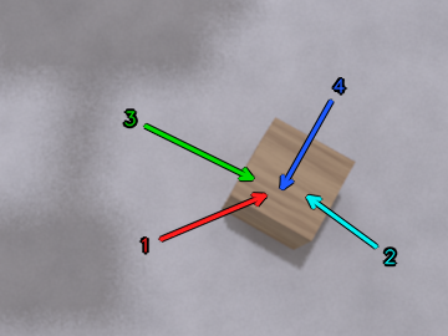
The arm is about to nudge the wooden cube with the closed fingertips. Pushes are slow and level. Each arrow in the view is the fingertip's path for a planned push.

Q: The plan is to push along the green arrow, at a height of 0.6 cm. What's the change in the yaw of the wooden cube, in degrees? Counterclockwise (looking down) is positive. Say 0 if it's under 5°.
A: 0
